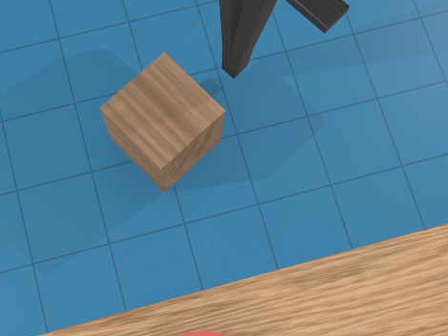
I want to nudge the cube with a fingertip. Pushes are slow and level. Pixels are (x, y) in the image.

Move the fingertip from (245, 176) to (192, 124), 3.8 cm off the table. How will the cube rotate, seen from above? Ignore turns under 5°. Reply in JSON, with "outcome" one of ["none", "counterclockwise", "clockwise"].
{"outcome": "counterclockwise"}
